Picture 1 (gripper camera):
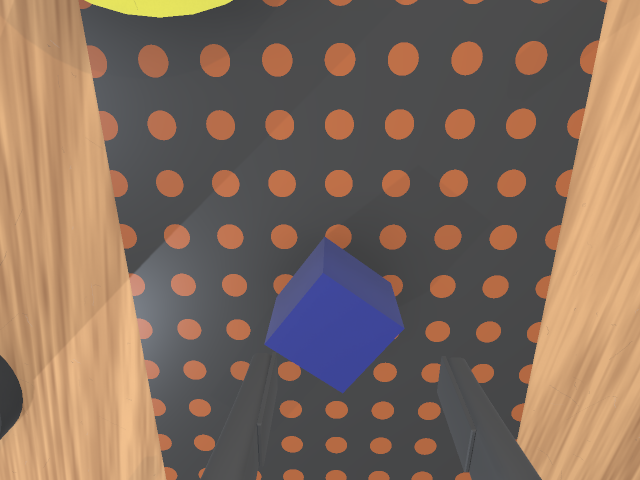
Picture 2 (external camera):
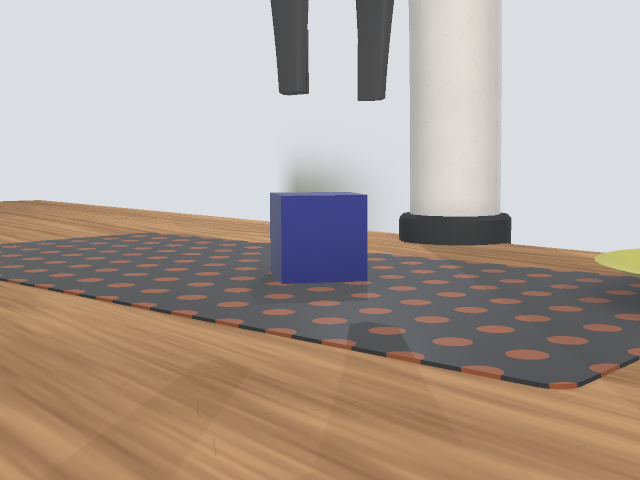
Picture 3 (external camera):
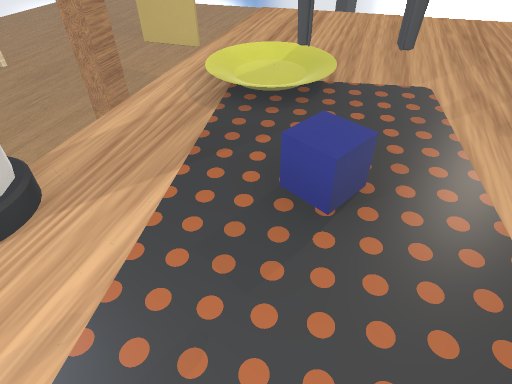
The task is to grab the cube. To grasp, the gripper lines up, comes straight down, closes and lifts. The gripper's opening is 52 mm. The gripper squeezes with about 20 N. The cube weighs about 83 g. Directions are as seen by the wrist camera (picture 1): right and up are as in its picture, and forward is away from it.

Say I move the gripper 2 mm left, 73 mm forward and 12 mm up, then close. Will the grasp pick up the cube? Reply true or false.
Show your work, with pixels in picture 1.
Open fingertips: (288, 299) and (393, 301)
Their height above the table: 22 mm
Way in: a finger hits the cube at (400, 325).
Answer: false
